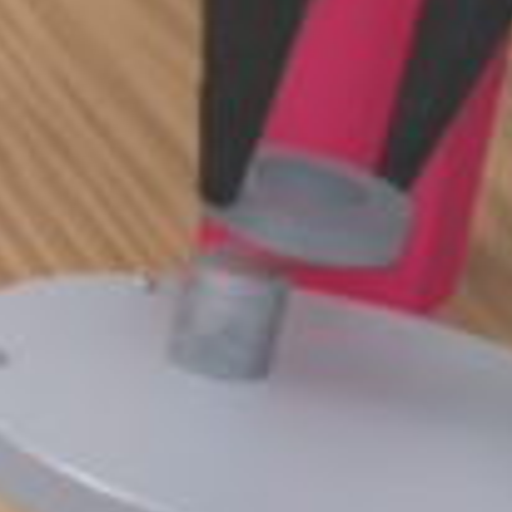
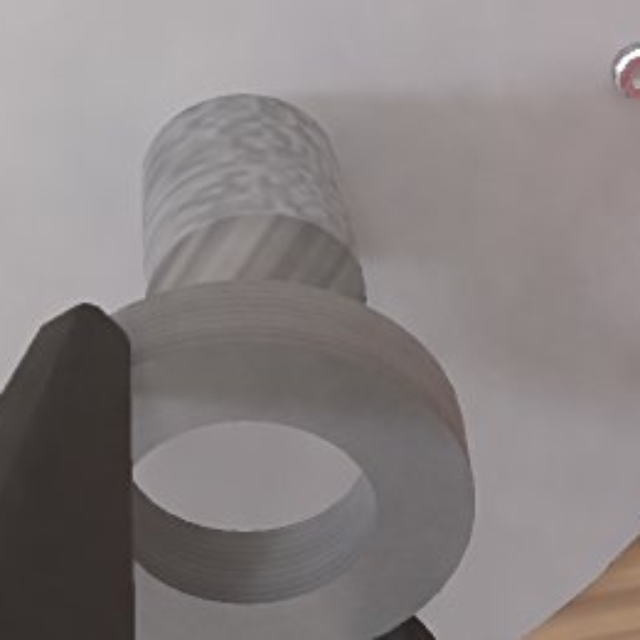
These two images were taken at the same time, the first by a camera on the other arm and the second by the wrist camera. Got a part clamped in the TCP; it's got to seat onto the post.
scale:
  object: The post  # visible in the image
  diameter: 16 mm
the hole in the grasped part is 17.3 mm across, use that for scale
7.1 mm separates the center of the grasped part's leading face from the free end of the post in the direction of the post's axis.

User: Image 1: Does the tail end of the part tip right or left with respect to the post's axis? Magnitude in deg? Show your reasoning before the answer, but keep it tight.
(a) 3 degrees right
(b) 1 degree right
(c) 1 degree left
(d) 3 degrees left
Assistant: Leading end at (297, 224)
10 mm back along its center line: (318, 159)
If it were straight, that would be at (314, 157)
The difference has a component of 4.5 px right
At about 6.98 px/mm, that's 4.5 / 6.98 = 0.6 mm
Its tail end leans asin(0.6 / 10) = 3° that way, so its leading end points left
Final answer: a
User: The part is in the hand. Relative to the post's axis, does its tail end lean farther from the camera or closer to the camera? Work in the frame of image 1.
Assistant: Closer
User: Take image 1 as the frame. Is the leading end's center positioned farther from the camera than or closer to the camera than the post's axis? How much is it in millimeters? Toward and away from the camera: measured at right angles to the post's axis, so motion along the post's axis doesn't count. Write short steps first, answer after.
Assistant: Image 1: leading end at (297, 224), post at (241, 260)
Image 2: leading end at (245, 445), post at (255, 305)
Let g be the gap along the axis, d the offset away from image 1's camera, and s the offset to the right in image 1
s ≈ 6.7 mm
In image 1 it looks 6.8 mm out along the axis: 0.96 g + 0.28 d = 6.8
In image 2 it looks -2.0 mm across the axis (right is positive): 0.96 d - 0.28 s = -2.0
Solving: g = 7.1 mm, d = -0.1 mm
Final answer: Closer, 0.1 mm
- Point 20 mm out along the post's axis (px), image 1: (273, 127)
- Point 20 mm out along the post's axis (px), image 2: (282, 511)
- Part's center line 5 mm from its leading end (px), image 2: (246, 500)
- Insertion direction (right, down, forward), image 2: [-0.06, -0.45, 0.89]
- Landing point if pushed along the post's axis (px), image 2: (238, 377)
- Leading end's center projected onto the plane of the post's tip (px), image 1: (285, 270)
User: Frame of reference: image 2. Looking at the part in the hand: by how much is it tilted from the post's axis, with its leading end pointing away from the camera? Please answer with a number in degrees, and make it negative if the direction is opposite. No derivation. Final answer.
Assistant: -3
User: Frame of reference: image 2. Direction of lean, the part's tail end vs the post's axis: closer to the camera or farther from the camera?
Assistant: Farther
